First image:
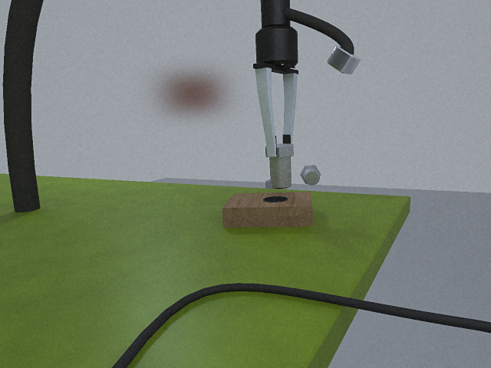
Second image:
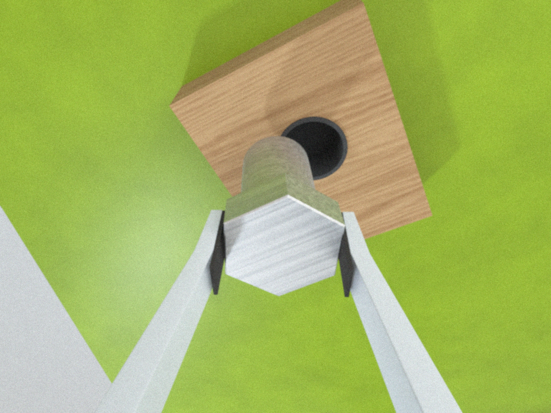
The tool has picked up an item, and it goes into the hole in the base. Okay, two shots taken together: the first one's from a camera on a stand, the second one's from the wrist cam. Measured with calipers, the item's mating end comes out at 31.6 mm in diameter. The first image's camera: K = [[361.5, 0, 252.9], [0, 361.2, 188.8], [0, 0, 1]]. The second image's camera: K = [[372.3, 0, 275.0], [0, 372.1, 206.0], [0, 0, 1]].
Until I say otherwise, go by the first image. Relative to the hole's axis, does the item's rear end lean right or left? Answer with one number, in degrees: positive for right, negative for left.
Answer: 0

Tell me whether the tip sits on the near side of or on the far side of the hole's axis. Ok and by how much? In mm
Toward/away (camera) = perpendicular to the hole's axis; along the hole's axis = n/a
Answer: 16.0 mm to the far side

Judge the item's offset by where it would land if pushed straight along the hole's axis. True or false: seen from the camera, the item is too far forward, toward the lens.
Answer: False

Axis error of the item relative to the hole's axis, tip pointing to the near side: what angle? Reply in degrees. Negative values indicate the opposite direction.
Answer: -3

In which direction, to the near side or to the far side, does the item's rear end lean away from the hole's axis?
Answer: near side

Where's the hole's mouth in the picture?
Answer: [275, 198]

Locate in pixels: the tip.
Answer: [281, 186]

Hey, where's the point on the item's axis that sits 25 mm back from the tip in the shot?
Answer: [280, 170]

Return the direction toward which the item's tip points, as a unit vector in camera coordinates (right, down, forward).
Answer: [0.06, 0.97, 0.24]

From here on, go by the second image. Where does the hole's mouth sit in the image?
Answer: [312, 150]

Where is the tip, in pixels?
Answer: [275, 164]

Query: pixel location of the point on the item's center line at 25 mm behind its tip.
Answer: [278, 192]

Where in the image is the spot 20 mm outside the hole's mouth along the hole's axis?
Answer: [315, 170]

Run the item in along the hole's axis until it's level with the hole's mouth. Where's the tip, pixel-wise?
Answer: [276, 150]

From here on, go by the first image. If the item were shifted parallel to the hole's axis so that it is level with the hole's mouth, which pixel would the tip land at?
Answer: [281, 196]

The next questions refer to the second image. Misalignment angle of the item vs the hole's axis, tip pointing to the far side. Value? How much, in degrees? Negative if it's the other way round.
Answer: 1
